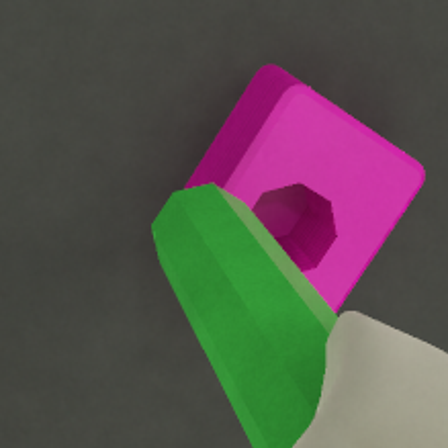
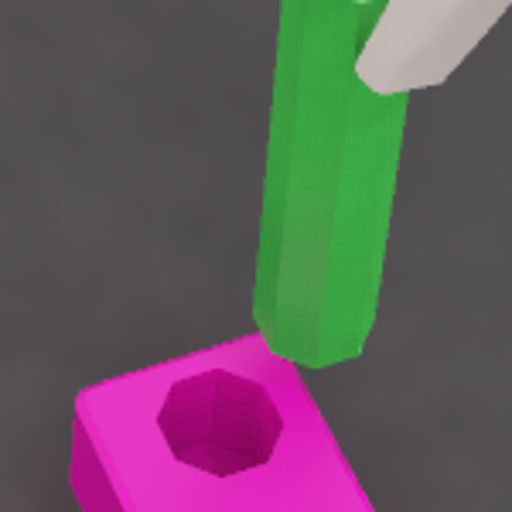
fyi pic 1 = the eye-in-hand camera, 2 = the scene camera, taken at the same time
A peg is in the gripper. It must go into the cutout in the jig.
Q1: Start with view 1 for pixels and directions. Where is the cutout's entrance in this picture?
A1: (290, 231)
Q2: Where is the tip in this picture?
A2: (201, 230)
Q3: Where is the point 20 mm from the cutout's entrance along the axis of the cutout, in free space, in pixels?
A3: (313, 259)
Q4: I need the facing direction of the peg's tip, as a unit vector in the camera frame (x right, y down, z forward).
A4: [-0.37, -0.42, 0.83]
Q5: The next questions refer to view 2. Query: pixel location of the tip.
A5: (312, 321)
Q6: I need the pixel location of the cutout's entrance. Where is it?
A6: (220, 422)
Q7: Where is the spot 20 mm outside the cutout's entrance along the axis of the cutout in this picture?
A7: (228, 362)
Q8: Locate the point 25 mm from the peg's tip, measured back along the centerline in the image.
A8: (322, 244)
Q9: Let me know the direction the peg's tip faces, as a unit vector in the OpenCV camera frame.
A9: [0.01, 0.68, 0.73]
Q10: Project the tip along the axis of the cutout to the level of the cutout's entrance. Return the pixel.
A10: (307, 351)
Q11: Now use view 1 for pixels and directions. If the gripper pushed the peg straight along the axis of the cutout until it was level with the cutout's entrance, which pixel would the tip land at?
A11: (193, 216)
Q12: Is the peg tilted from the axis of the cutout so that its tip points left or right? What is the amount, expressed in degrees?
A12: left, 2°
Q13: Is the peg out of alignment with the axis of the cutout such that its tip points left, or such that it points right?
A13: left
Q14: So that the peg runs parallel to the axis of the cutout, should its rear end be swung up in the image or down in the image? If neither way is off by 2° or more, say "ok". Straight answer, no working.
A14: ok
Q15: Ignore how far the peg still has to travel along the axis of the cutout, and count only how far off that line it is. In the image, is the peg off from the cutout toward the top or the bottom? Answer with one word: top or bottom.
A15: top
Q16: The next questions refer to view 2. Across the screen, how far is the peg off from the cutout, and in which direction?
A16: 14.4 mm to the right
